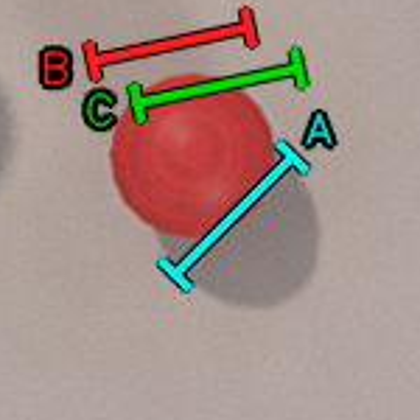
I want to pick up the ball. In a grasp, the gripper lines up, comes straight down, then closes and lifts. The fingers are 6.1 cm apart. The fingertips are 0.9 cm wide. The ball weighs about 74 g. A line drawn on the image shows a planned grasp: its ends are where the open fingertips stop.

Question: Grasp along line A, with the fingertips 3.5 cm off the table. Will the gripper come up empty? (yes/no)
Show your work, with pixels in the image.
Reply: Open fingertips: [175, 274] and [292, 156]
Way in: clear.
The fingers overlap it by 1.7 cm from their tips.
They meet a corner or a slope.
That's too steep for friction to hold.
Answer: yes
